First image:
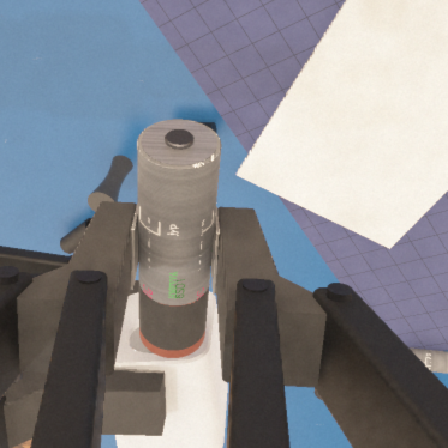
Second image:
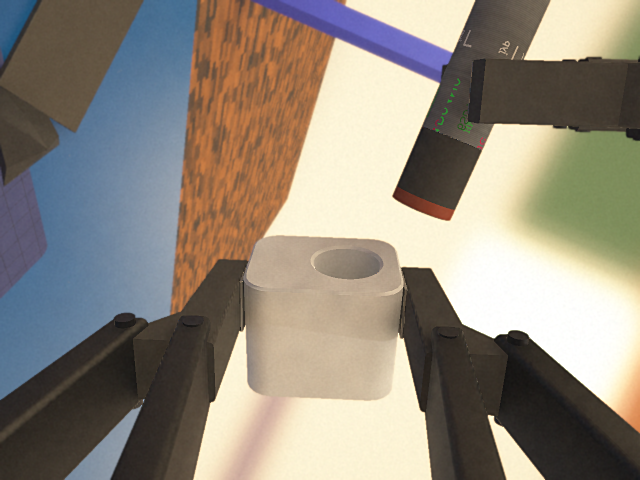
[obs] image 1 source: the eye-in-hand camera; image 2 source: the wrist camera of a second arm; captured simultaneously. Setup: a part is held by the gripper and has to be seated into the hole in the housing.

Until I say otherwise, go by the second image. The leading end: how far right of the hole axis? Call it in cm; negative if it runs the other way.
2.0
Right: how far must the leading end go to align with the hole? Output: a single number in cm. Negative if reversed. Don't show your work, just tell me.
-2.0
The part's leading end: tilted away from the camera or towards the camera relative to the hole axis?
towards
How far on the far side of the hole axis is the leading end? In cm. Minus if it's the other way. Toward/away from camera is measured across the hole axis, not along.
1.1
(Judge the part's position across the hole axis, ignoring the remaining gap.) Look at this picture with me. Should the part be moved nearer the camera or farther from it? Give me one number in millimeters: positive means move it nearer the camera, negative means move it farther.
+11 mm
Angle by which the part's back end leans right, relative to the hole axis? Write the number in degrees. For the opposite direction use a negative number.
17.8
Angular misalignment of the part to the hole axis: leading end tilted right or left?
left
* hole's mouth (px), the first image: [159, 333]
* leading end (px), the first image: [172, 331]
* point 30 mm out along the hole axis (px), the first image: [144, 247]
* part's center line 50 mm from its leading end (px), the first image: [177, 194]
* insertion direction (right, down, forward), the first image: [0.14, 0.95, 0.29]
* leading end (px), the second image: [420, 209]
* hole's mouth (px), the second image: [346, 261]
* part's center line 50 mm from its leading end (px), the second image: [495, 39]
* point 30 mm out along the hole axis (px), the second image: [352, 160]
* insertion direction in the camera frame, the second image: [-0.03, 0.90, 0.43]
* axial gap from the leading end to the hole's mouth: 1.4 cm
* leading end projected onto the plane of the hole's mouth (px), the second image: [415, 250]
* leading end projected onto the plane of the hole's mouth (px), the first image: [178, 373]
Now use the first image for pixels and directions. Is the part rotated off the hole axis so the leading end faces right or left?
left
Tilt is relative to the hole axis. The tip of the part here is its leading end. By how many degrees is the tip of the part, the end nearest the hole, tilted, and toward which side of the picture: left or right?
6.8° to the left
